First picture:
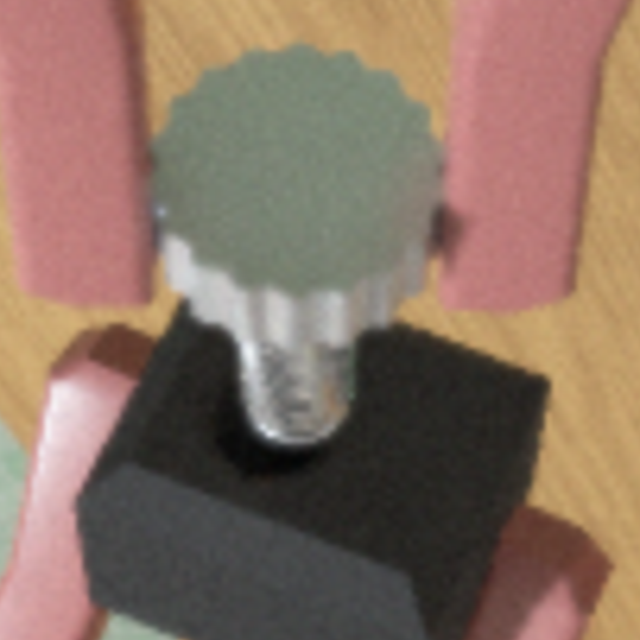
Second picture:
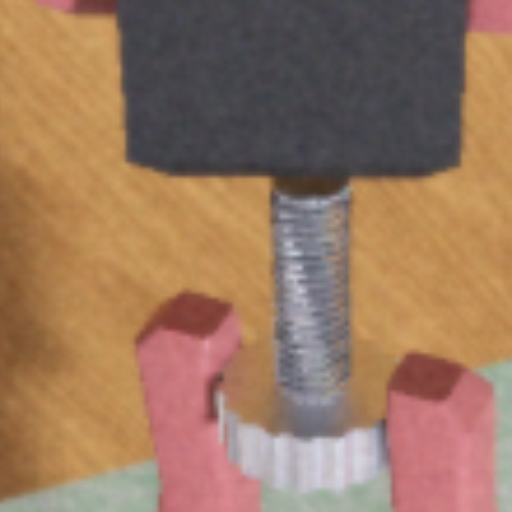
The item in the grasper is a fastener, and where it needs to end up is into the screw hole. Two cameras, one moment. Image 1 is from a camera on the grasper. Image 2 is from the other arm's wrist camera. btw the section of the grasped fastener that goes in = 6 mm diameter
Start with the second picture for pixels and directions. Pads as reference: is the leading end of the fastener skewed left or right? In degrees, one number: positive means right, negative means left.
0
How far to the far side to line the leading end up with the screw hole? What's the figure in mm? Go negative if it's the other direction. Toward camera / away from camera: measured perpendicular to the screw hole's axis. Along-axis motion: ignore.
0.0
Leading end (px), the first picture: (296, 398)
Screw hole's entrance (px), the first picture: (270, 417)
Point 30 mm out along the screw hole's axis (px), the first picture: (266, 106)
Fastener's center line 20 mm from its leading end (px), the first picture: (297, 197)
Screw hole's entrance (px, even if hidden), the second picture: (333, 134)
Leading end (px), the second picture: (310, 178)
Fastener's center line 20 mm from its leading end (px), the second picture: (312, 407)
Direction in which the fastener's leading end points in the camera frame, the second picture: [0.00, -0.81, -0.59]
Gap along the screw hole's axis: 3.5 mm
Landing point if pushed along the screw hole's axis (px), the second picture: (310, 134)
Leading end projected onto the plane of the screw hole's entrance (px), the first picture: (296, 428)
